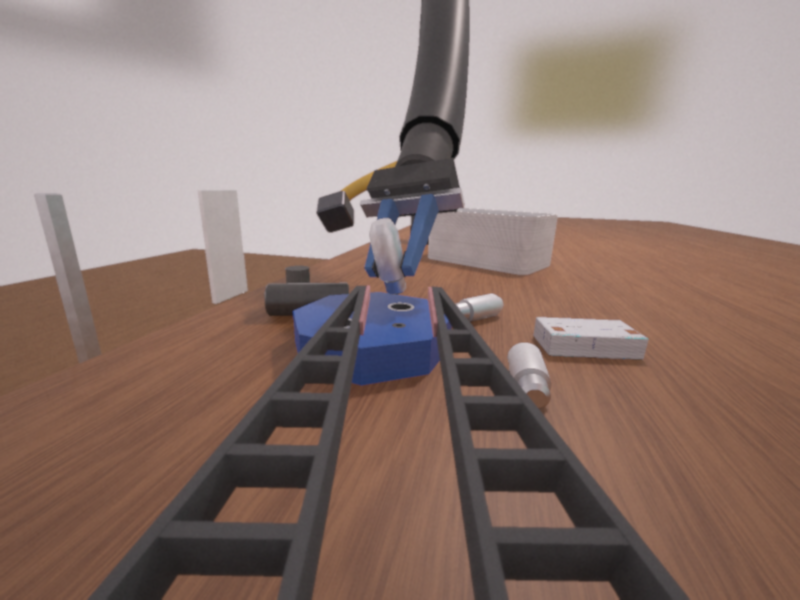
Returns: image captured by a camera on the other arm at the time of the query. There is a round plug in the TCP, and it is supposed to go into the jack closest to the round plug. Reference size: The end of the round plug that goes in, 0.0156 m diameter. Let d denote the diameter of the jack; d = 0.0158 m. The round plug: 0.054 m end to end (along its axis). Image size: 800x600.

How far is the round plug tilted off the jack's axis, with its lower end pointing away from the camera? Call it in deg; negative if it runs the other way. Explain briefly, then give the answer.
If it were straight, the round plug would be seen about 74° from end-on
It's seen about 63° from end-on
Its upper end leans 74 - 63 = 11° nearer to the camera, so its lower end points further from the camera
Final answer: 11
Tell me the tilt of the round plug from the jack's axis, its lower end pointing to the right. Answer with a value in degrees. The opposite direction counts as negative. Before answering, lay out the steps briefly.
Lower end at (396, 291)
50 mm back along its center line: (382, 228)
If it were straight, that would be at (398, 223)
The difference has a component of 16.0 px to the left
At about 1.44 px/mm, that's 16.0 / 1.44 = 11.1 mm
Its upper end leans asin(11.1 / 50) = 13° that way, so its lower end points to the right
Final answer: 13
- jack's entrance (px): (400, 306)
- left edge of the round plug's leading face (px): (389, 292)
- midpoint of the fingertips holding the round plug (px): (388, 272)
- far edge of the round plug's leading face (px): (396, 288)
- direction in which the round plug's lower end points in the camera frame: [0.20, 0.85, 0.48]
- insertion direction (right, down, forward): [-0.03, 0.95, 0.30]
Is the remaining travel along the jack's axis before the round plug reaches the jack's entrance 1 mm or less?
no
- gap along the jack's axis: 11.8 mm
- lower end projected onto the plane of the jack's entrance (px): (396, 306)
